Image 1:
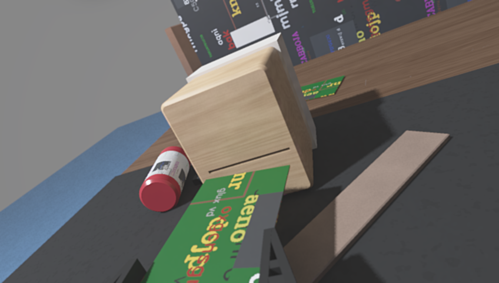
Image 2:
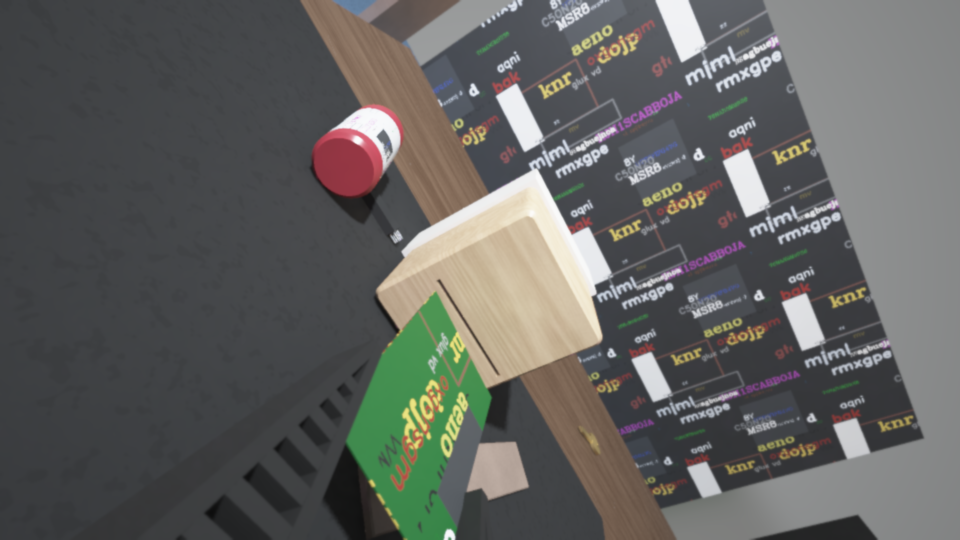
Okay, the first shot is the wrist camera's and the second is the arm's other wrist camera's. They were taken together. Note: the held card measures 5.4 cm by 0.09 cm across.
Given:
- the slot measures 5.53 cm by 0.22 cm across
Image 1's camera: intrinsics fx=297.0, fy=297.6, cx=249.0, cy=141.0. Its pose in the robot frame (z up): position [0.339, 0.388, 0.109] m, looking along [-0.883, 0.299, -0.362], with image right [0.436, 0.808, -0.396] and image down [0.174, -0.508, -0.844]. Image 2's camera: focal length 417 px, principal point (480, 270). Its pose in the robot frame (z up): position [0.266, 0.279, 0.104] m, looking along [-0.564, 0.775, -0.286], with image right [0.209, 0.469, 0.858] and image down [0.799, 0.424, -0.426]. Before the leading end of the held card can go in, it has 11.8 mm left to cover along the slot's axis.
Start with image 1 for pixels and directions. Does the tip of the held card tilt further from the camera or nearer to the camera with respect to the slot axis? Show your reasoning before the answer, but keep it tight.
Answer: If it were straight, the held card would be seen about 35° from end-on
It's seen about 38° from end-on
Its back end leans 38 - 35 = 3° further from the camera, so its tip points nearer to the camera
Answer: nearer

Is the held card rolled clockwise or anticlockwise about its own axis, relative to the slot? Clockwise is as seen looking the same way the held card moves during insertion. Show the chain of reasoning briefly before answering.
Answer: Across its tip, its midline runs from (208, 179) to (287, 165)
Matched to the slot, that would run from (209, 181) to (286, 163)
So it's rolled about 3° clockwise
Answer: clockwise

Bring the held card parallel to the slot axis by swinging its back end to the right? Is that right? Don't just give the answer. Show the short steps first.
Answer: Tip at (245, 172)
50 mm back along its center line: (216, 237)
If it were straight, that would be at (225, 236)
The difference has a component of 8.2 px to the left
At about 2.29 px/mm, that's 8.2 / 2.29 = 3.6 mm
Its back end leans asin(3.6 / 50) = 4° that way, so its tip points to the right
Answer: yes

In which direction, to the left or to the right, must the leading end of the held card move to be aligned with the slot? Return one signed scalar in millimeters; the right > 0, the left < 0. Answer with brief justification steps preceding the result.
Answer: Tip at (245, 172), slot at (247, 161)
Gap along the axis ≈ 11.8 mm
Pushed straight in, it lands at (249, 162)
Its miss has a component of 2.1 px to the right
Scale that way ≈ 1.63 px/mm
Offset = 2.1 / 1.63 = 1.3 mm
Answer: -1.3
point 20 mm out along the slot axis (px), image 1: (241, 179)
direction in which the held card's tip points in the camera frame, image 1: [0.25, -0.48, 0.84]
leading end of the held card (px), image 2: (463, 345)
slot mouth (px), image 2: (469, 329)
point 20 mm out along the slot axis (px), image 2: (461, 353)
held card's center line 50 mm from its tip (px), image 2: (430, 416)
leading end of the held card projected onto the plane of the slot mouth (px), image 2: (468, 332)
